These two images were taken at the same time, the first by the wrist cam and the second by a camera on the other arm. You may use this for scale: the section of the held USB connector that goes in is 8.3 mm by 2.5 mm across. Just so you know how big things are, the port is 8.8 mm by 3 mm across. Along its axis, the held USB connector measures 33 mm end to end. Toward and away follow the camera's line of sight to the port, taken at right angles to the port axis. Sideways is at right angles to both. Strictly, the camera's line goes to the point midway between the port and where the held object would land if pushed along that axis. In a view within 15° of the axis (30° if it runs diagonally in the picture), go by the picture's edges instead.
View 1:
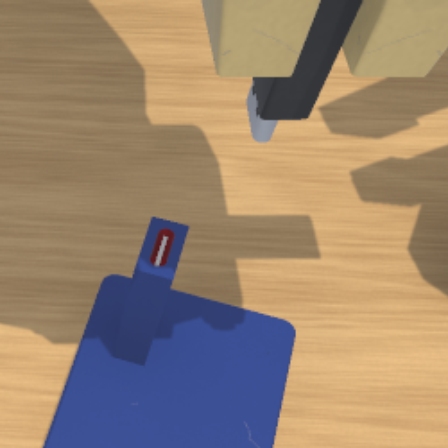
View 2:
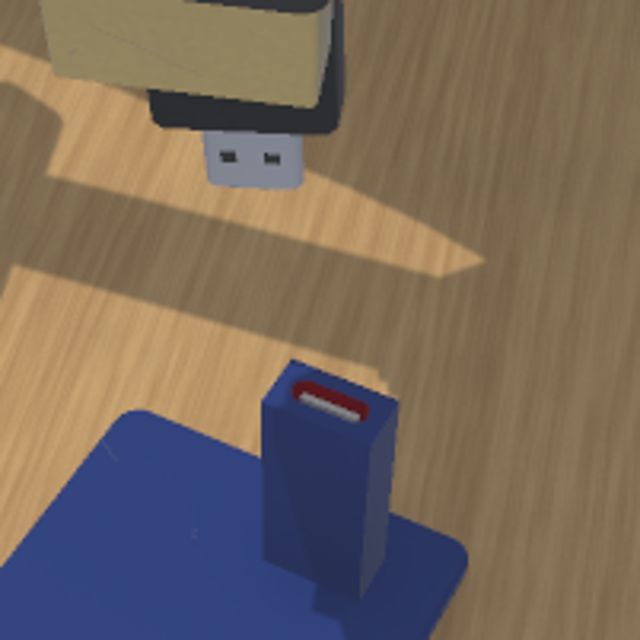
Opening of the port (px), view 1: [162, 247]
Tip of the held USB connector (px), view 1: [257, 119]
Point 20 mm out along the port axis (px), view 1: [188, 160]
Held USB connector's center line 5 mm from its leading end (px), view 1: [269, 89]
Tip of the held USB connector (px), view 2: [255, 180]
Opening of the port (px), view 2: [330, 401]
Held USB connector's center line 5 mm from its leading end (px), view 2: [251, 131]
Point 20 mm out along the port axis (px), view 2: [336, 258]
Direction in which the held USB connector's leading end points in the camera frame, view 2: [0.07, 0.59, 0.80]
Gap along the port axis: 33.1 mm
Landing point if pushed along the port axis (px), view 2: [260, 434]
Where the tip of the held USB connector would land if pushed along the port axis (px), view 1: [197, 276]

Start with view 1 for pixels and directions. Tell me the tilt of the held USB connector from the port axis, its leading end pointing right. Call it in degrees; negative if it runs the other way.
0

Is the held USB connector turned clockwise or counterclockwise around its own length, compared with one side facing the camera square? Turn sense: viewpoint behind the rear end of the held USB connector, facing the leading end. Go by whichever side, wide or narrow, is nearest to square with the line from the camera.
Counterclockwise

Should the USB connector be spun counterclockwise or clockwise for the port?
Clockwise

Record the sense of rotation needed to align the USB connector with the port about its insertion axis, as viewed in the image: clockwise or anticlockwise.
clockwise

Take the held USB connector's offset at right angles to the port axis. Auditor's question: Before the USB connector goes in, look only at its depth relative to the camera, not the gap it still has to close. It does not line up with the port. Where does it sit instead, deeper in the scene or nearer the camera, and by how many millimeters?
Nearer the camera, 4.2 mm

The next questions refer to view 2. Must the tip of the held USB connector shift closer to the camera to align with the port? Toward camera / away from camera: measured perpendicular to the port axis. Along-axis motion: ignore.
No

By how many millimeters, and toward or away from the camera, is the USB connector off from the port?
4.5 mm toward the camera.
